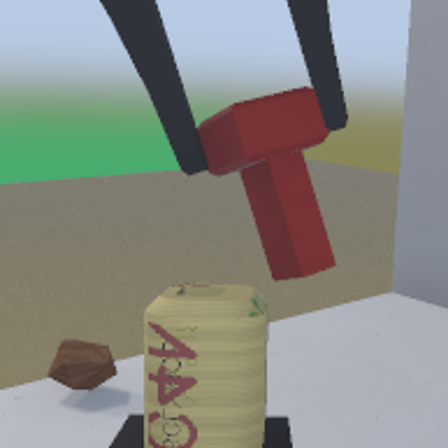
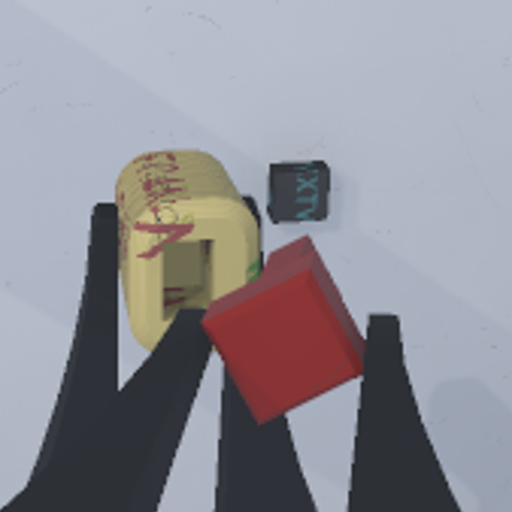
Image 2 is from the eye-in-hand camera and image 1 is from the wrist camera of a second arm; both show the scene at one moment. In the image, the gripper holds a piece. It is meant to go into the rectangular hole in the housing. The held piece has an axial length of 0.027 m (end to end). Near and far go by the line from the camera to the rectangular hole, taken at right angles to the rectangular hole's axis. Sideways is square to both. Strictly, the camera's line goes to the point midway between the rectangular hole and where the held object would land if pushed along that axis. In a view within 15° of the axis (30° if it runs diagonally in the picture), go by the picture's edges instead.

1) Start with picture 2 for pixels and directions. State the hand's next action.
Tilt the piece's back end 16.0° right and 9.1° away from the camera, pivoting on its tip. Roll it 29.2° clockwise, as seen from its back end. Move the piece 14.8 mm left and 6.3 mm toward the camera. Then push it straight in.

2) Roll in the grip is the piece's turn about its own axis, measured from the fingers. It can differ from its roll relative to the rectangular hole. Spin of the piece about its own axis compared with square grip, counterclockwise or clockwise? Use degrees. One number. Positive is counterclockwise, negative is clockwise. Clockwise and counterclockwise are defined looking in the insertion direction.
29.2

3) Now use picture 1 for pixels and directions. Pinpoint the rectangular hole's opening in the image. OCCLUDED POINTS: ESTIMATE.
[201, 290]

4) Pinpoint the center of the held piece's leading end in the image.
[304, 273]

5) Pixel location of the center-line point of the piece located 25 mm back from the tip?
[257, 119]

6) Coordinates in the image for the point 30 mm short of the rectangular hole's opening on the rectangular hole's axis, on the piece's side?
[203, 95]

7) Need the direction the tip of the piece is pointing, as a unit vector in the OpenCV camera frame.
[0.29, 0.95, 0.09]

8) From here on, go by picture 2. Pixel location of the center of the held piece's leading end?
[306, 274]

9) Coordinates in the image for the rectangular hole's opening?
[188, 279]

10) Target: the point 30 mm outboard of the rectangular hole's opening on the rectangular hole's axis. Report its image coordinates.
[220, 370]

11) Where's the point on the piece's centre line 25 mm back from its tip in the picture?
[285, 343]

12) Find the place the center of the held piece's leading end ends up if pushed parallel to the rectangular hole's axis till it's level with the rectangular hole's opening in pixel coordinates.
[301, 267]

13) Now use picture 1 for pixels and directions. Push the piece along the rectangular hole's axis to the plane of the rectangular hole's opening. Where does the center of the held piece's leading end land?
[303, 292]
